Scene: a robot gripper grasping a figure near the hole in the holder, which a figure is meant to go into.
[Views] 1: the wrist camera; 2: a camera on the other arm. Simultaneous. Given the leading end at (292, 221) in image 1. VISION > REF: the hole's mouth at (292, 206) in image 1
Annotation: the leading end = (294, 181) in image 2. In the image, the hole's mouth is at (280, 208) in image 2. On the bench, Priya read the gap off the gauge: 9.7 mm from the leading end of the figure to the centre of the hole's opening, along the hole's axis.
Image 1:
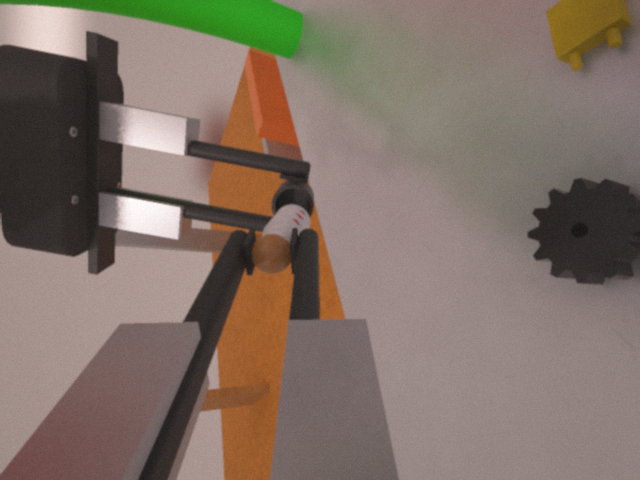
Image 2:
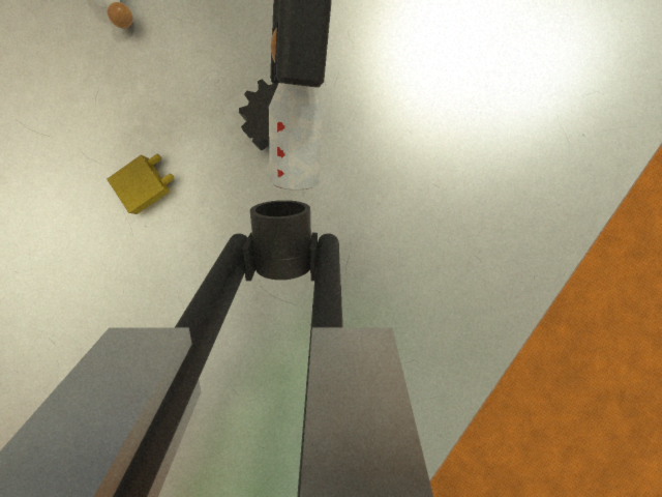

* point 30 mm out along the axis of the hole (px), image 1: (288, 220)
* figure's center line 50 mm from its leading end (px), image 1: (267, 261)
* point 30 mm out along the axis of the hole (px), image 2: (275, 123)
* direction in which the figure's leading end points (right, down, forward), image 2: [-0.06, 0.86, 0.50]
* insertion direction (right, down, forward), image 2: [0.00, 0.92, 0.40]
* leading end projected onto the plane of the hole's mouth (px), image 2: (295, 207)
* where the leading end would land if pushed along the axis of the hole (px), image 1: (294, 216)
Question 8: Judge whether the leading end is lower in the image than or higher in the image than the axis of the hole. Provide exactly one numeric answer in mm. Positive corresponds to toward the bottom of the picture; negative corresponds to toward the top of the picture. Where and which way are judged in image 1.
6
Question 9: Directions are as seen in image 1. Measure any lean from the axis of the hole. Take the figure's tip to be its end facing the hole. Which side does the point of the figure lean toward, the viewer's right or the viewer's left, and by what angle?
The viewer's right, 7°
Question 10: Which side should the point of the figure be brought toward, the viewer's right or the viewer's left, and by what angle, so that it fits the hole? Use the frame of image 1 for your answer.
The viewer's left, 7°
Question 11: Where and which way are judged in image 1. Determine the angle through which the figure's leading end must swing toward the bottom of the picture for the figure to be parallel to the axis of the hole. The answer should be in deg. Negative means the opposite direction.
3
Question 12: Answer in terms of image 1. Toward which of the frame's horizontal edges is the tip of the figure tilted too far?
Toward the top edge
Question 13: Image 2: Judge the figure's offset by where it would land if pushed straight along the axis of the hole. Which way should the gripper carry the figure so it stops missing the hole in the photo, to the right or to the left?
It should carry it to the left.
